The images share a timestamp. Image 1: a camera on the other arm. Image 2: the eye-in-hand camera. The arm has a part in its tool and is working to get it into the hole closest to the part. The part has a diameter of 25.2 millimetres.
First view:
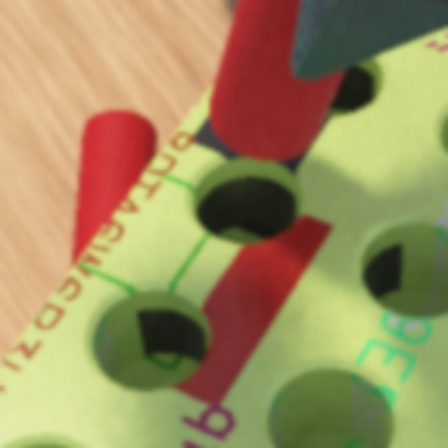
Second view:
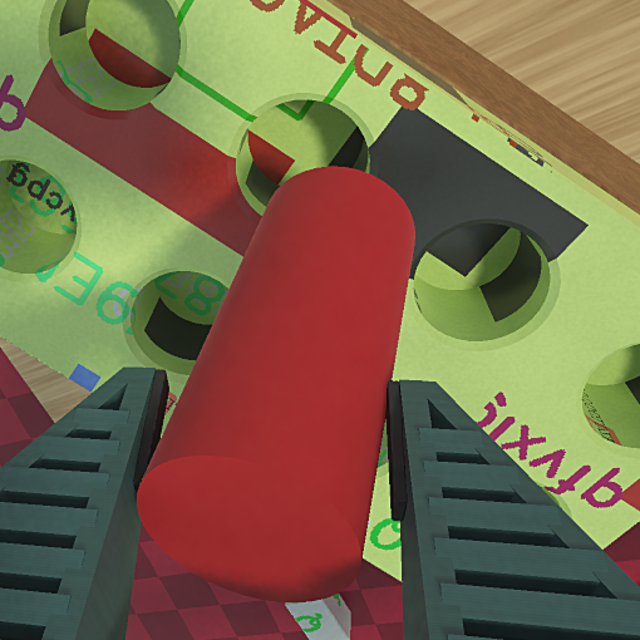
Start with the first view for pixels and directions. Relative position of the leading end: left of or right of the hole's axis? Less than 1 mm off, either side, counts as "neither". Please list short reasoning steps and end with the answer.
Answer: Leading end at x=264, y=112, hole at x=247, y=195
Gap along the axis ≈ 19.8 mm
Pushed straight in, it lands at x=268, y=171
Its miss has a component of 23.0 px right
Scale that way ≈ 4.39 px/mm
Offset = 23.0 / 4.39 = 5.2 mm
Answer: Right
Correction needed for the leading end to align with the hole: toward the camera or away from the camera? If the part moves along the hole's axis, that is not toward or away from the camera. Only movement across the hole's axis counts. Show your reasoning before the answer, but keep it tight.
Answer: The first view: leading end at x=264, y=112, hole at x=247, y=195
The second view: leading end at x=337, y=233, hole at x=301, y=168
Let g be the gap along the axis, d the offset away from the first view's camera, and s the offset to the right in the first view
s ≈ 5.2 mm
In the first view it looks 17.8 mm out along the axis: 0.64 g + 0.77 d - 0.01 s = 17.8
In the second view it looks 7.0 mm across the axis (right is positive): 1.0 d + 0.05 s = 7.0
Solving: g = 19.8 mm, d = 6.7 mm
Answer: Toward
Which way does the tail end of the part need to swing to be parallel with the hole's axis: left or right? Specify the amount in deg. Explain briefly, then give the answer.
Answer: Leading end at x=264, y=112
30 mm back along its center line: x=293, y=31
If it were straight, that would be at x=257, y=13
The difference has a component of 34.4 px right
At about 4.92 px/mm, that's 34.4 / 4.92 = 7.0 mm
Its tail end leans asin(7.0 / 30) = 13° that way, so its leading end points left
Answer: Left, 13°
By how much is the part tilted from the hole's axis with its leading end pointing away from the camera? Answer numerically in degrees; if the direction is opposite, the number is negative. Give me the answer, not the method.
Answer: 10
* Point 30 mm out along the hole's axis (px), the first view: x=239, y=105
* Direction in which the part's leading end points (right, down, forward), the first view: [-0.13, 0.55, 0.83]
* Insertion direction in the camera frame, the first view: [0.11, 0.68, 0.73]
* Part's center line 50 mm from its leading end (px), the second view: x=265, y=464
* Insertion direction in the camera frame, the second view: [0.17, -0.41, 0.90]
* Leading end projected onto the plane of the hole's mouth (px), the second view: x=335, y=196
